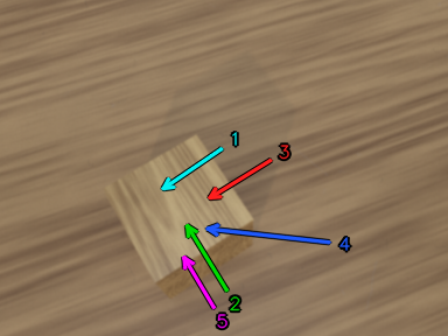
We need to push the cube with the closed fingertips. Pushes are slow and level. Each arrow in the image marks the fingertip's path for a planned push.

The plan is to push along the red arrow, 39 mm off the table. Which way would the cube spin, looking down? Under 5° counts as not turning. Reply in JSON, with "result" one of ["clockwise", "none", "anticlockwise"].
{"result": "none"}
